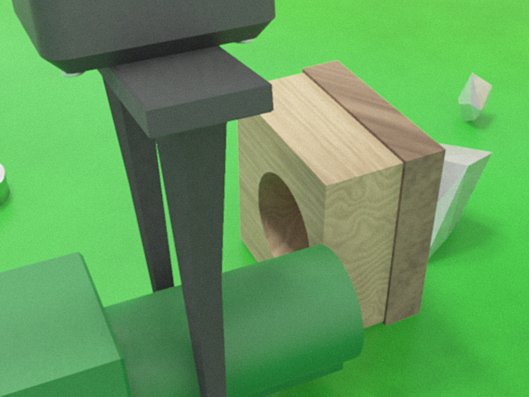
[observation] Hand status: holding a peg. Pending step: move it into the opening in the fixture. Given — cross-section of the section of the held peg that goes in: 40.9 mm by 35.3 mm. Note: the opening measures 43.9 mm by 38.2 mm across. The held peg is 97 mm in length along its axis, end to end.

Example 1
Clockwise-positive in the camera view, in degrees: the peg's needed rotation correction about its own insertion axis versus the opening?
7°
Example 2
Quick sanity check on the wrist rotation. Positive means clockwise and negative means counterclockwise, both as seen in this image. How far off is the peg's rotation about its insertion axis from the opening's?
-7°
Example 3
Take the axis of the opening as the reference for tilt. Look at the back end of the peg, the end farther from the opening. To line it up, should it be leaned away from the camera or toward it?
Toward it
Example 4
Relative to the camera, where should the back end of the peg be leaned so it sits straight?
Toward the camera
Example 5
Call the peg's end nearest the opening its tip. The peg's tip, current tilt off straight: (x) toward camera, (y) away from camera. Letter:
x
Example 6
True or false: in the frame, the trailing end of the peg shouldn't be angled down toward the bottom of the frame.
False
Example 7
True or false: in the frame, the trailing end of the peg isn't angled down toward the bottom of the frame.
True
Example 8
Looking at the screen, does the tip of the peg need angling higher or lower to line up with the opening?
Higher
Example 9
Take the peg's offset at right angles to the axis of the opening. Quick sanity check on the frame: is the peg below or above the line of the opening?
Below
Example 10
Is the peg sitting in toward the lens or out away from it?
in
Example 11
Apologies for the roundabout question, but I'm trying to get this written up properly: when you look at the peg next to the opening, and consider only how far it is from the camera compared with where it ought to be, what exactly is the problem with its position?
It's too close to the camera
